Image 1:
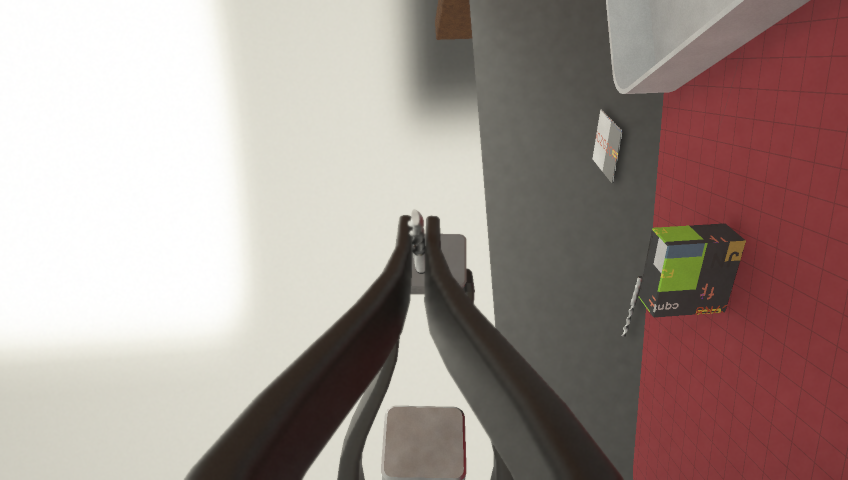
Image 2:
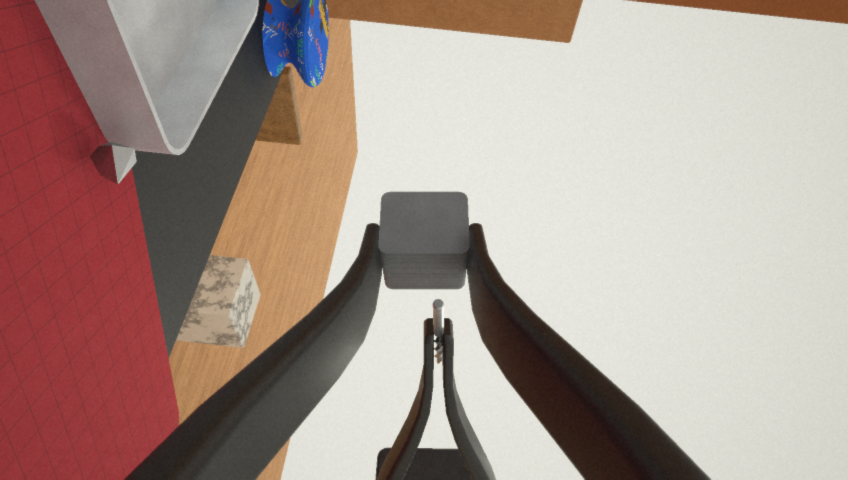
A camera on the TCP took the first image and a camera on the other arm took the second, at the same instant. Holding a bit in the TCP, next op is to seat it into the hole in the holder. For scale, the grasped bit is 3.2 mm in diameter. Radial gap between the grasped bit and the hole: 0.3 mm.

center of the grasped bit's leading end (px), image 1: (421, 267)
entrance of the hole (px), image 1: (421, 268)
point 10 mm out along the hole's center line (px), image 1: (421, 261)
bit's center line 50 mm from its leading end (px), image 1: (415, 219)
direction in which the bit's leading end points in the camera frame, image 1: [0.00, 0.23, 0.97]
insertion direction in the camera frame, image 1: [-0.01, 0.23, 0.97]
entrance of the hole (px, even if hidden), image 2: (439, 271)
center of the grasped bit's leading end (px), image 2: (438, 303)
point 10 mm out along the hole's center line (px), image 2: (438, 287)
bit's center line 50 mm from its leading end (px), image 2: (438, 358)
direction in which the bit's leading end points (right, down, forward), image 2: [-0.01, -0.49, -0.87]
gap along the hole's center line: 15.4 mm
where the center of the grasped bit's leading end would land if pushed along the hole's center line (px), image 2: (439, 280)
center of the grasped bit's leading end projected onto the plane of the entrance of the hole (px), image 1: (421, 276)
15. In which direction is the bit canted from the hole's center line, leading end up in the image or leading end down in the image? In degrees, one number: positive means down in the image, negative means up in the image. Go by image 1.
0
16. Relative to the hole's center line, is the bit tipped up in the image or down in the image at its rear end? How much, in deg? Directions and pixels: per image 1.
0°
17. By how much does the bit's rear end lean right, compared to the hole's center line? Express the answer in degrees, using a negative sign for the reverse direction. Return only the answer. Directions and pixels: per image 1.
-1
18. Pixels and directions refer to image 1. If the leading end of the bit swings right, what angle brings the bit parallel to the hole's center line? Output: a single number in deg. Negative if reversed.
-1
